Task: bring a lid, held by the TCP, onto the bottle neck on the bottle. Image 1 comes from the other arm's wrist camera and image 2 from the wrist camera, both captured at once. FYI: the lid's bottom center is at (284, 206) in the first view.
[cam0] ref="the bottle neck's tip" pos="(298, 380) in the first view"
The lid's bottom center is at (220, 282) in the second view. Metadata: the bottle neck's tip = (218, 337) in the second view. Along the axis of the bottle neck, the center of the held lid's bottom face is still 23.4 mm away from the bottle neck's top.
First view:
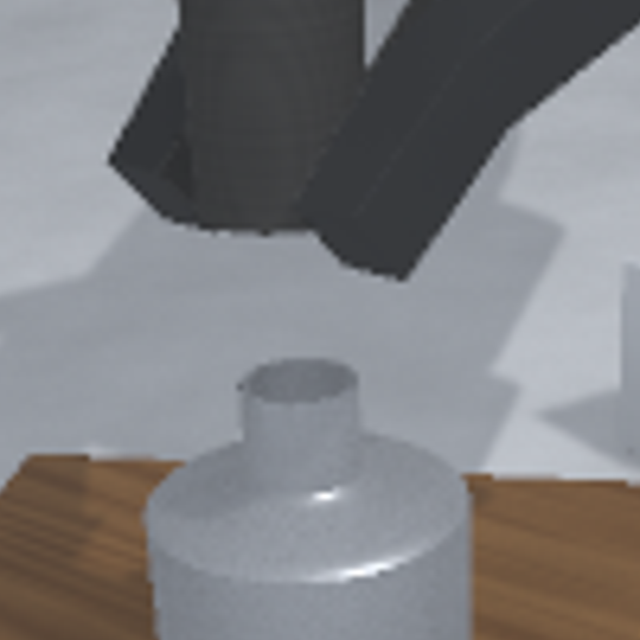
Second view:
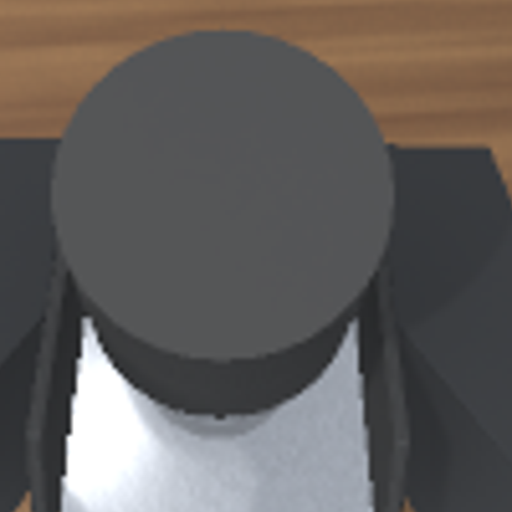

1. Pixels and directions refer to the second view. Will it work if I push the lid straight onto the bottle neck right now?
Yes. It's lined up and straight, so slide it straight on.

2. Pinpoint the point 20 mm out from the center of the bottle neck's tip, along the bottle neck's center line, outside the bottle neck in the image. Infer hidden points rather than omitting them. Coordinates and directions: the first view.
(288, 232)

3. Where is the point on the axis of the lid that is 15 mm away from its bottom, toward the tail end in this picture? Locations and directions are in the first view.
(276, 84)

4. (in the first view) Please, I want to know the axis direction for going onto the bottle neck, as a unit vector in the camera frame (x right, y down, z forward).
[0.07, 0.87, 0.49]

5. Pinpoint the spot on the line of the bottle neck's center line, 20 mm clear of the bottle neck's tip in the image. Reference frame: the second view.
(218, 293)

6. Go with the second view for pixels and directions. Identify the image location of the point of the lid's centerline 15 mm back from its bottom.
(221, 237)

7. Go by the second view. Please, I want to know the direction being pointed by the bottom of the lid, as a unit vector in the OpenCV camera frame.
[0.01, 0.32, 0.95]

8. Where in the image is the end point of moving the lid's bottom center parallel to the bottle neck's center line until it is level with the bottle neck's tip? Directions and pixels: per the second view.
(219, 335)

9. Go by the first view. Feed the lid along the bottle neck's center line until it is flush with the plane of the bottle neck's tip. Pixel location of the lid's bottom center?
(296, 381)
